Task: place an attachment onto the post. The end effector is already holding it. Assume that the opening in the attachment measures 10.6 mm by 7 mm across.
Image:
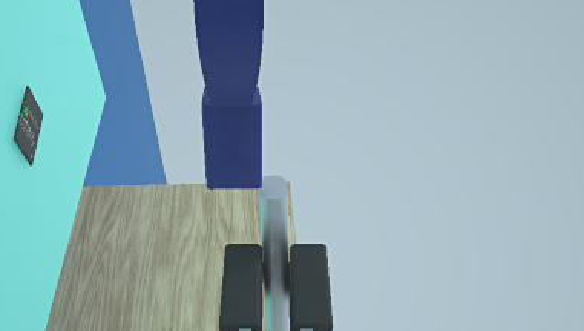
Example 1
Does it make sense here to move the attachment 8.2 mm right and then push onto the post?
Not yet. Tilt the attachment's tail end 3 deg left and 8 deg to the near side, pivoting on its leading end. Then make that move, and slide it straight on.
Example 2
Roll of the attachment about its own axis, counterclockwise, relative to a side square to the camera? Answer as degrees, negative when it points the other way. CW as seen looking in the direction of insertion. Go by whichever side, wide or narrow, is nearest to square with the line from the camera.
0
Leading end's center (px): (234, 176)
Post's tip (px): (272, 187)
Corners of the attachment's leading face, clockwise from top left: (208, 164), (258, 163), (262, 189), (206, 190)
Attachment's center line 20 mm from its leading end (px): (231, 78)
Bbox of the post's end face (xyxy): [257, 175, 288, 199]
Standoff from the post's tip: 3.1 mm
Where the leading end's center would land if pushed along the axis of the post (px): (235, 188)
